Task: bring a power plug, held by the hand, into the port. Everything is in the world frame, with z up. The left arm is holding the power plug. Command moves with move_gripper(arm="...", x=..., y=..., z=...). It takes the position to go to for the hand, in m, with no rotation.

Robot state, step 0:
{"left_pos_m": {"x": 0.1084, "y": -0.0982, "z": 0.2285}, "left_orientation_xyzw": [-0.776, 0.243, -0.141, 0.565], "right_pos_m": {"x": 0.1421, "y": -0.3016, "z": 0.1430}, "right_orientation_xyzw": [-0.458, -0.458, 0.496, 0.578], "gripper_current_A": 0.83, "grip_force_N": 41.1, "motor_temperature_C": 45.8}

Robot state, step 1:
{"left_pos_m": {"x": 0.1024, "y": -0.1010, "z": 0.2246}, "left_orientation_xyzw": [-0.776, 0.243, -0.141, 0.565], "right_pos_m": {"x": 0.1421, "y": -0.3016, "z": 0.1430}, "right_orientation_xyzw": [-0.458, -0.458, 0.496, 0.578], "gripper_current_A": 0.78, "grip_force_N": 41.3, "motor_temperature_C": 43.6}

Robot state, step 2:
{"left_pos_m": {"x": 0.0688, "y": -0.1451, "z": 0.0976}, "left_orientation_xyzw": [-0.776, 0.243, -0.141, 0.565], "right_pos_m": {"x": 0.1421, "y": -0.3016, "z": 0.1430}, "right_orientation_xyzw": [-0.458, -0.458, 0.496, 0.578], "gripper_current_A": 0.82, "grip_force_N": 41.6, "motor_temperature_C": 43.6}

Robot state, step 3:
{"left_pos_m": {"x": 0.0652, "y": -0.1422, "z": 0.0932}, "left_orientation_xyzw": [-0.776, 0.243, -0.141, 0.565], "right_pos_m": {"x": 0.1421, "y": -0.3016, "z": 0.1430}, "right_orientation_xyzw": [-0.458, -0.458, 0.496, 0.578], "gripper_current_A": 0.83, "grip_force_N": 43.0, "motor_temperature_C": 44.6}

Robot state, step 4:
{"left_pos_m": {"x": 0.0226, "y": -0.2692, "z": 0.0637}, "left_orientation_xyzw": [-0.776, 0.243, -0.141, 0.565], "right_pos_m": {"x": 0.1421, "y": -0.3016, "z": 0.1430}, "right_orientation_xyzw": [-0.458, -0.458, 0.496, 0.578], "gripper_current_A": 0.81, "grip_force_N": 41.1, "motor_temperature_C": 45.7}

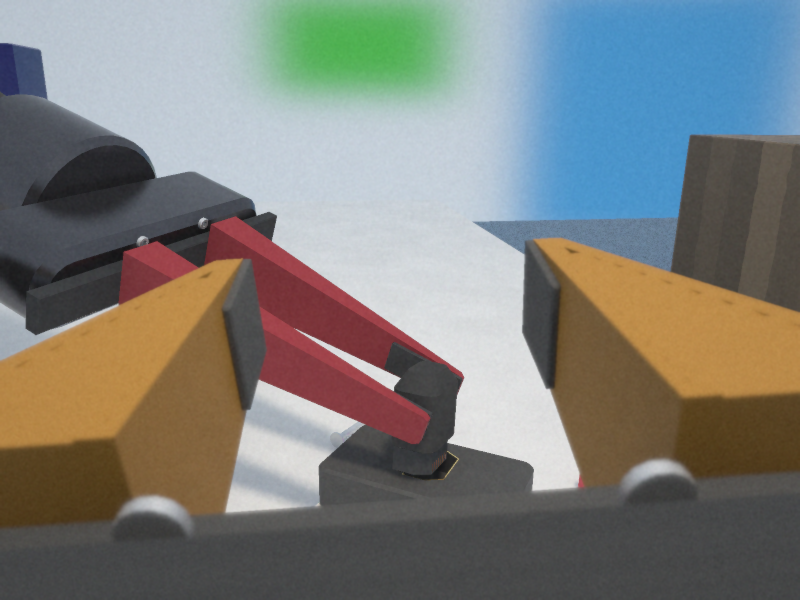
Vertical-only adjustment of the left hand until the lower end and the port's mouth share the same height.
move_gripper(arm="left", x=0.0226, y=-0.2692, z=0.0614)
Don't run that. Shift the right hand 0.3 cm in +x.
move_gripper(arm="right", x=0.1451, y=-0.3016, z=0.1430)
